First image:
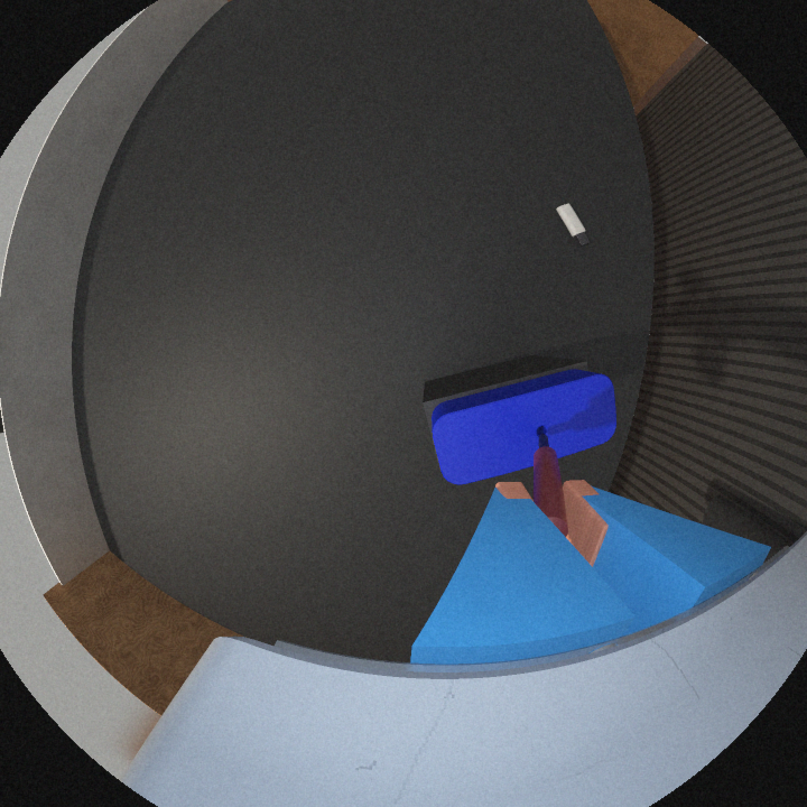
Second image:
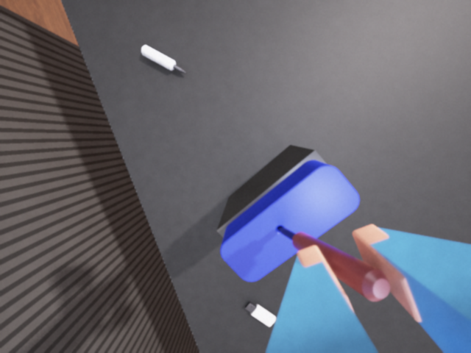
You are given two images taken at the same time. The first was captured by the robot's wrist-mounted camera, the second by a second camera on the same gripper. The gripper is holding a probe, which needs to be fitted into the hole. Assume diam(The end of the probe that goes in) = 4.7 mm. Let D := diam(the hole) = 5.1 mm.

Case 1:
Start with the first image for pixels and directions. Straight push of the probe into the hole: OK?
No. Swing the probe's tail end 18° to the right and 4° toward the top of the picture, pivoting on its tip. Shift the probe 1.0 mm toward the top of the picture. Then guide it straight in.
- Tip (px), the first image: x=542, y=433
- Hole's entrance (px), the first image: x=542, y=431
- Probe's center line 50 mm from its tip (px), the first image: x=547, y=483
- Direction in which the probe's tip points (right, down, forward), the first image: [0.39, -0.24, 0.89]
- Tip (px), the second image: x=279, y=228
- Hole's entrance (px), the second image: x=280, y=229
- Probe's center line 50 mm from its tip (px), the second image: x=324, y=254
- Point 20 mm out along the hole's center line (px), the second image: x=285, y=244
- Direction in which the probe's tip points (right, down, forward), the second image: [-0.17, 0.02, 0.99]
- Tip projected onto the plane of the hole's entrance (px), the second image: x=279, y=228
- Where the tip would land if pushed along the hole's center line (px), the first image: x=542, y=433
